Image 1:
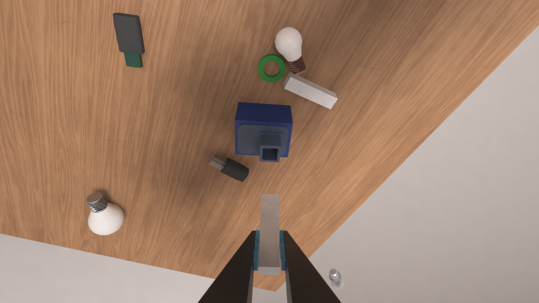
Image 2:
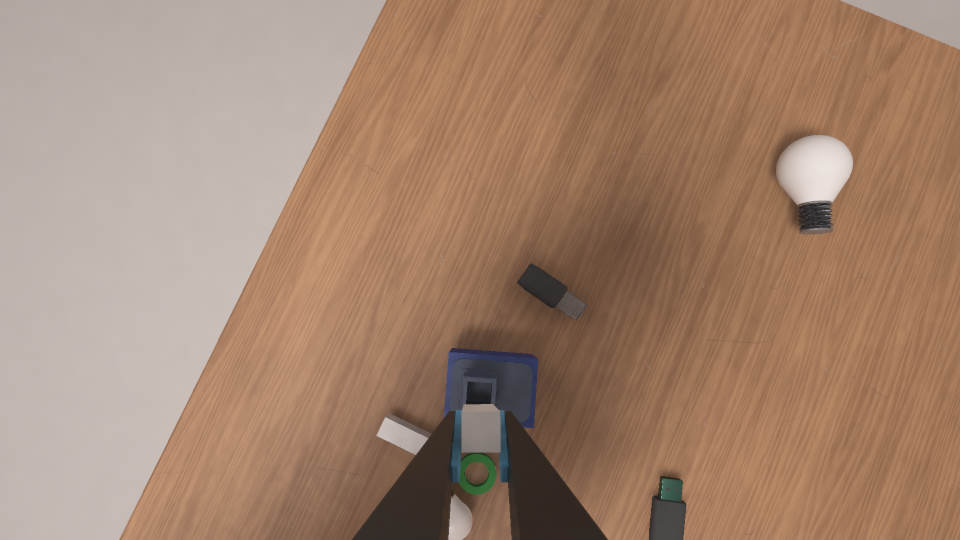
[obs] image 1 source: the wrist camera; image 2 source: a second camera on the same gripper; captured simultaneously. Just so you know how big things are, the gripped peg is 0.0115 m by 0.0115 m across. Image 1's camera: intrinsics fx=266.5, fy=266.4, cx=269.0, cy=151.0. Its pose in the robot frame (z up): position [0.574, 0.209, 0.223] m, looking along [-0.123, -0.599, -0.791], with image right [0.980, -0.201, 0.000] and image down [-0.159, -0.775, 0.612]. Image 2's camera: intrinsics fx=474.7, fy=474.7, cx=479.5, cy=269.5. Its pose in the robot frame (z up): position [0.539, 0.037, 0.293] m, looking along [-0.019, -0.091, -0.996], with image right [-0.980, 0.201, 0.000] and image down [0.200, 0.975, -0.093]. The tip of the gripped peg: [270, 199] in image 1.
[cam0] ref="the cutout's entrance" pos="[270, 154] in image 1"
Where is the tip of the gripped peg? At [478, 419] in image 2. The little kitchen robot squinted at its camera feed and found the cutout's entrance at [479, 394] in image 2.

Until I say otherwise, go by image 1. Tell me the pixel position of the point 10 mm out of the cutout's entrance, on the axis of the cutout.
[270, 162]
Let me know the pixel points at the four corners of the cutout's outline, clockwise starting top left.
[263, 147], [278, 148], [276, 160], [262, 159]
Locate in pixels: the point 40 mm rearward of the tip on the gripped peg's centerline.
[269, 258]
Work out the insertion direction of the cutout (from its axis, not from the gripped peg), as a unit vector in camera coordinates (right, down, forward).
[0.00, -0.61, 0.79]
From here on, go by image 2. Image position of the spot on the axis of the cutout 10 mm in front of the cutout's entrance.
[479, 398]
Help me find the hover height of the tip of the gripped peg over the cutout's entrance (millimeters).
50.1 mm
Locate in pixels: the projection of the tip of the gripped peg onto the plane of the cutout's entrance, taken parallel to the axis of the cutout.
[478, 397]
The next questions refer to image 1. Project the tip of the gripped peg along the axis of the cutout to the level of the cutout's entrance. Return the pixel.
[270, 153]
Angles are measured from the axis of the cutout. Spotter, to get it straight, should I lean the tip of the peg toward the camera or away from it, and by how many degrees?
Away from the camera, 7.8°
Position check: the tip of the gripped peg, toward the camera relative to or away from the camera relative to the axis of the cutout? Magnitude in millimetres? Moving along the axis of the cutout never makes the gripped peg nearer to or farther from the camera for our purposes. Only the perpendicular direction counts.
toward, 1.2 mm
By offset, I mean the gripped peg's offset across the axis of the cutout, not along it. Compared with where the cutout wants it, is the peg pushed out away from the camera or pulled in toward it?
Pulled in
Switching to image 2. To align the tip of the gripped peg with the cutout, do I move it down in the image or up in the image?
up
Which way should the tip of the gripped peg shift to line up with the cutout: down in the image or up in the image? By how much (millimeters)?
up, 1.2 mm
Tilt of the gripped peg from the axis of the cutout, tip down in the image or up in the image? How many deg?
down, 7.8°
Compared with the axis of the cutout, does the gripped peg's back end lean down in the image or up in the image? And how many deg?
up, 7.8°
